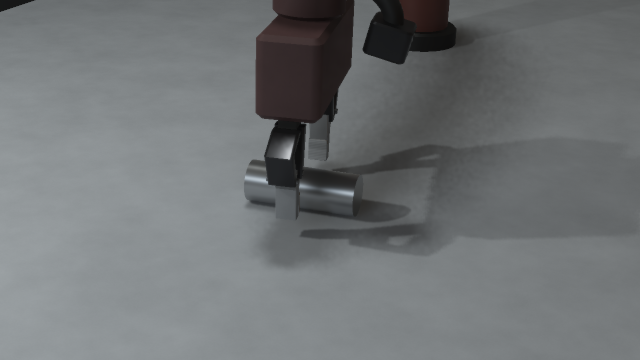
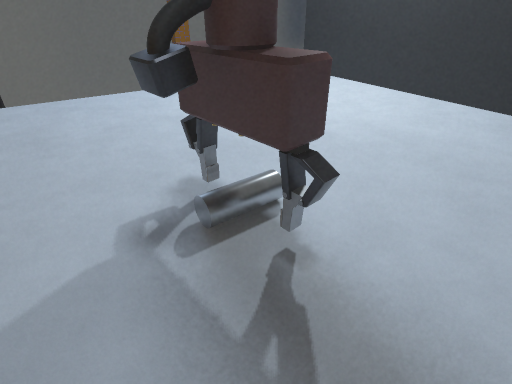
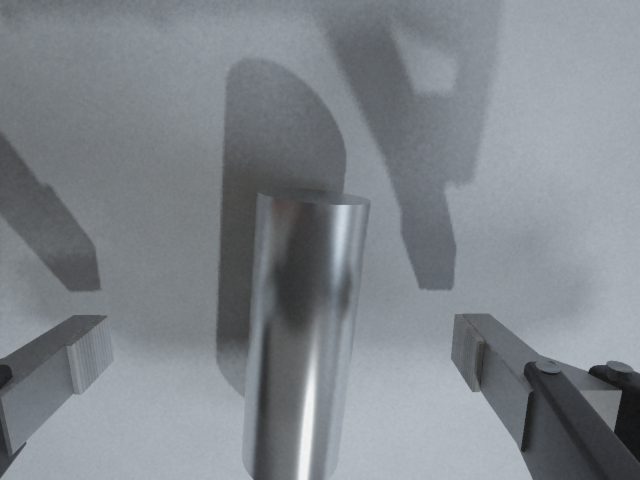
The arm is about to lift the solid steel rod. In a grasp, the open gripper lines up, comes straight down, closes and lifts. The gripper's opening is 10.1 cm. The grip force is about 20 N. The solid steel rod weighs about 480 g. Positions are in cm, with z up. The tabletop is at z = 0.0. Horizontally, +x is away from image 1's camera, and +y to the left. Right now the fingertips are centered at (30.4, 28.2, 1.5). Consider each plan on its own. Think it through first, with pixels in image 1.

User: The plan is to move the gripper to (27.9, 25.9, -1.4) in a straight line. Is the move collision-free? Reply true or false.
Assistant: Path of the gripper's tip: (303, 184) to (333, 235)
Height above the table: 1.5 cm to -1.4 cm
After 2.4 cm, a finger hits the table at (314, 244).
Answer: false

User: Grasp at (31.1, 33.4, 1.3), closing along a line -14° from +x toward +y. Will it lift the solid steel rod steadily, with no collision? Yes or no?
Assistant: Open fingertips: (212, 208) and (254, 157)
Their height above the table: 1.3 cm
Way in: clear.
Between the pads: nothing. They close 0.4 cm to the side of it.
Answer: No

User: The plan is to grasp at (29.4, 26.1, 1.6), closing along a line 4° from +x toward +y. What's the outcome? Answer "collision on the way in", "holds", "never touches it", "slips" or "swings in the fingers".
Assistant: Open fingertips: (327, 164) and (338, 220)
Their height above the table: 1.6 cm
Way in: clear.
The fingers overlap it by 1.5 cm from their tips.
Width at the pads: 3.7 cm
Once gripped, the pads press on it about 15° from head-on.
Weight: about 480 g
Center of mass: (303, 187), 2.2 cm horizontally from the middle of where it's gripped
That's more twist than the pads can resist.
Answer: swings in the fingers
